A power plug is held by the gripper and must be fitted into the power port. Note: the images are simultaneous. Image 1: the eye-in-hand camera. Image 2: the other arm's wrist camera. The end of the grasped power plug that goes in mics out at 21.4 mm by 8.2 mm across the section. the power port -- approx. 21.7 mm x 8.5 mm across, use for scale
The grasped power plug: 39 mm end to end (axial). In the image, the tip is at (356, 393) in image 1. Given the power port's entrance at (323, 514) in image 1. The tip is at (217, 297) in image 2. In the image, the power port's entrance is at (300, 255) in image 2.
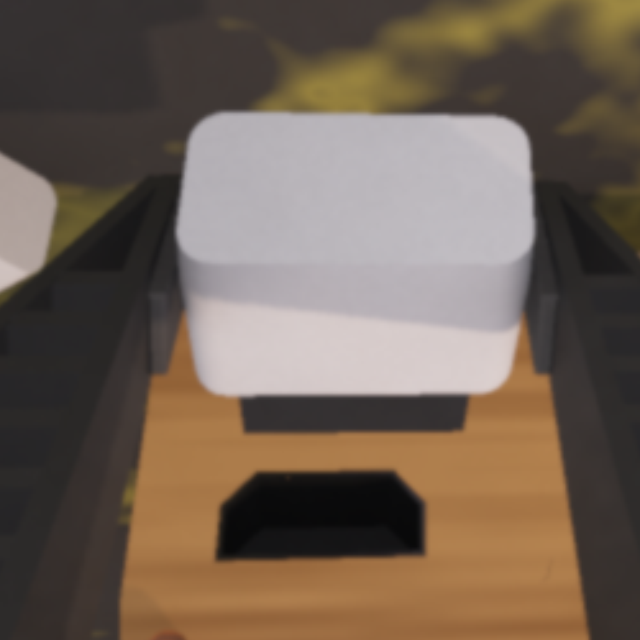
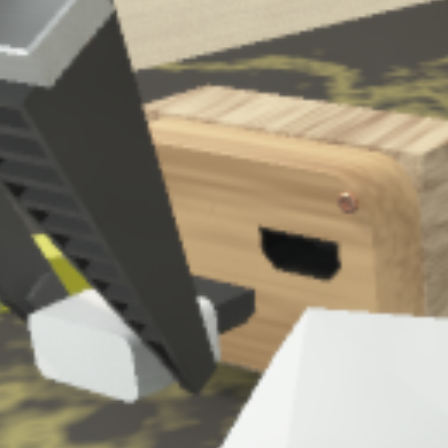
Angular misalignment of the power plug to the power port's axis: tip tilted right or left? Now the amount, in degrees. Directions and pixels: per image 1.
right, 1 deg

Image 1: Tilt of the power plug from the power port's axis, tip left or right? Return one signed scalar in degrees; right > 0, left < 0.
1

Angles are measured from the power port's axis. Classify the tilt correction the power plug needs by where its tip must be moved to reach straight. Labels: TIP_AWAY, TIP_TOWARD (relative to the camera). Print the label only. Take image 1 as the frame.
TIP_TOWARD

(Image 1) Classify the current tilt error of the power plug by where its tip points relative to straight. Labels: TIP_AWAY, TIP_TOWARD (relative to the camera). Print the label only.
TIP_AWAY

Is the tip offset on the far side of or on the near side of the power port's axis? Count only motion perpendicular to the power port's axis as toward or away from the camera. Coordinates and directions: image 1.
far side

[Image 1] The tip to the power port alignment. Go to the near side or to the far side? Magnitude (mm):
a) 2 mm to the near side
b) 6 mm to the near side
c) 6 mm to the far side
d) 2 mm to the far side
a
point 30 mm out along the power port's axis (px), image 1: (323, 393)
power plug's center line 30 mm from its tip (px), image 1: (358, 245)
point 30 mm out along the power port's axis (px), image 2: (212, 297)
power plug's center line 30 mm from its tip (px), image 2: (117, 341)
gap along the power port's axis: 25 mm
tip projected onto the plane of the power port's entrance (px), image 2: (290, 262)
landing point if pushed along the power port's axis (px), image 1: (352, 493)

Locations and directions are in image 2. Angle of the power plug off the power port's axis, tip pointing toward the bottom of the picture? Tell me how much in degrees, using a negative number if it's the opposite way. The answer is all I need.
2

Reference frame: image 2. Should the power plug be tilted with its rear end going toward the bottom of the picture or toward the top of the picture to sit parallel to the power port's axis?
down
